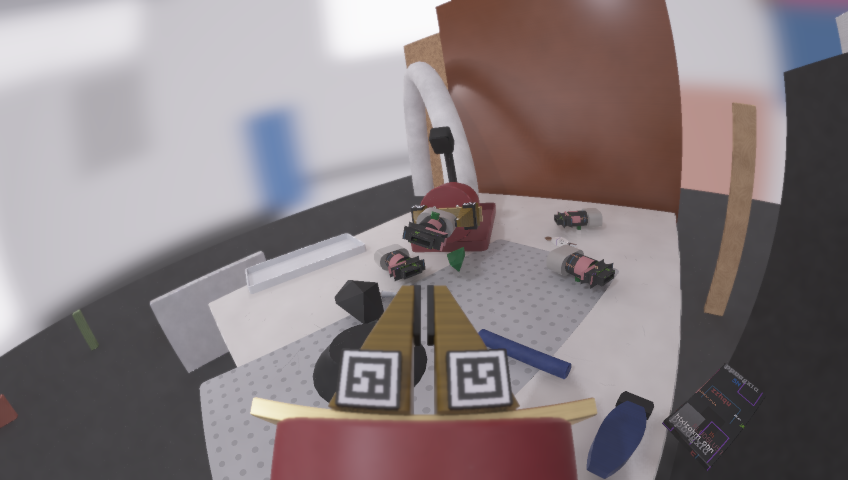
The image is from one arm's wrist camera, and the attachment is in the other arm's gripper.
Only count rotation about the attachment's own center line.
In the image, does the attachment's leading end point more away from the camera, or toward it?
Toward
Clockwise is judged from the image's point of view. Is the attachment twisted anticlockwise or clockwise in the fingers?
Clockwise
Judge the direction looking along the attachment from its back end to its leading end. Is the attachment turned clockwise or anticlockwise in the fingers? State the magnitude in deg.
Anticlockwise, 20 degrees
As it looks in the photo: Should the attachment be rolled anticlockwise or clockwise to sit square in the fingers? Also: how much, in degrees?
Anticlockwise, 20 degrees
